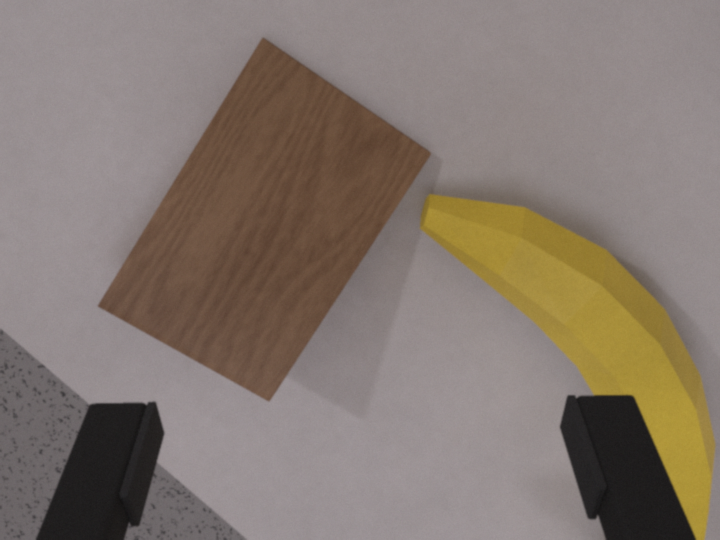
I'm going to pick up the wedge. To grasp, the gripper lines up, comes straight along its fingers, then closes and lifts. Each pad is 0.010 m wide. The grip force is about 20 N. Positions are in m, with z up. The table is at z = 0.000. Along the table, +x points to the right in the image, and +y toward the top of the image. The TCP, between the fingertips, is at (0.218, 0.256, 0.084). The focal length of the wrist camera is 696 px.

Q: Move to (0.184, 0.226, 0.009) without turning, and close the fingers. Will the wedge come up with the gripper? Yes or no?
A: No

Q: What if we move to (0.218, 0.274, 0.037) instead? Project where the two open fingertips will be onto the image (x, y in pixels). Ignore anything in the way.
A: (201, 248) and (519, 243)

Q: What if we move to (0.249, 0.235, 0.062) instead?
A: (318, 438) and (653, 433)

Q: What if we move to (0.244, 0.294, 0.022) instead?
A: (304, 160) and (611, 155)

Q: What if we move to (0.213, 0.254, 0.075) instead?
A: (146, 399) and (523, 393)
